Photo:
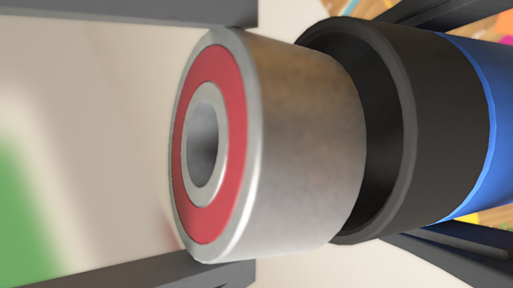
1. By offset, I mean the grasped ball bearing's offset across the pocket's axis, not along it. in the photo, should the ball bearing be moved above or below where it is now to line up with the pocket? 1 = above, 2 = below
1
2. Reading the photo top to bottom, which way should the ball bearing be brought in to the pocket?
Toward the top
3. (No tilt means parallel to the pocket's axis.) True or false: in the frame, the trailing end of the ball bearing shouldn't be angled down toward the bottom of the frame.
False
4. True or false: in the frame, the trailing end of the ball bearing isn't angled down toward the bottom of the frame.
True
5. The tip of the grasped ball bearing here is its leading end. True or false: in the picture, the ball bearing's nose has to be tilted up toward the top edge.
True
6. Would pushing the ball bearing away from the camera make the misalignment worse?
Yes
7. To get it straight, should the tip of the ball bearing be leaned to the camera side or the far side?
Lean it 2.8° to the camera side.
